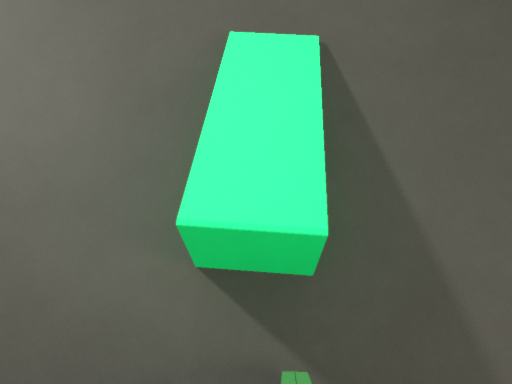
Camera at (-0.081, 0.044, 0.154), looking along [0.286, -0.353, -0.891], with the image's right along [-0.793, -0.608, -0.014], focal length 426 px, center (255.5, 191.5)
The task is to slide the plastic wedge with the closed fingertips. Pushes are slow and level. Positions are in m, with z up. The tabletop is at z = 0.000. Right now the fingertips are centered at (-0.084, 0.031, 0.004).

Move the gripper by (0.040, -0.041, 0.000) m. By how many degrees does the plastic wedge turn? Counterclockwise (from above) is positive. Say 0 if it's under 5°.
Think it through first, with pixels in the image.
The push goes from (294, 379) to (270, 216).
In the image, it goes mostly up.
The center of mass is at (262, 154). Projected to the push's height, it's at (262, 166).
The push's line passes through the center of mass.
Pushing up, through the center of mass, slides it with almost no turn.
Answer: 0

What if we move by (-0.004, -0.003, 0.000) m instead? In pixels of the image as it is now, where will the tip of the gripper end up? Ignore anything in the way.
(309, 380)

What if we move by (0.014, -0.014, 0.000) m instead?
(283, 317)
